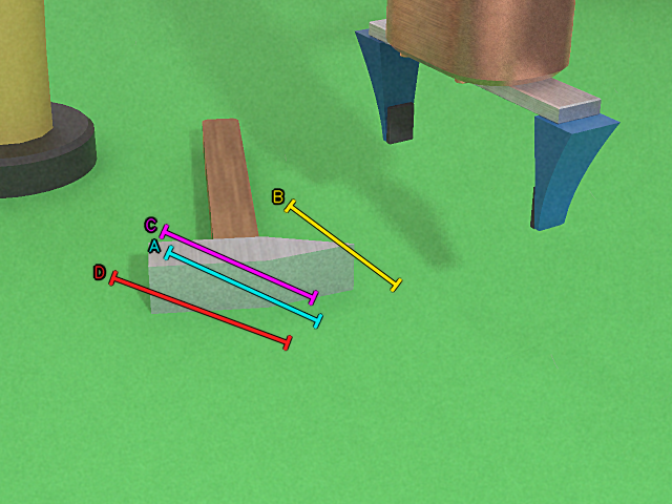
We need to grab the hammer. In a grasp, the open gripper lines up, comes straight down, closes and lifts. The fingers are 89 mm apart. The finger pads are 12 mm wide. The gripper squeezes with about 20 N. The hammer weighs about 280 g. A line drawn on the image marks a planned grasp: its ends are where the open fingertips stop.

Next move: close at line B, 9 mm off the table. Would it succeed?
No
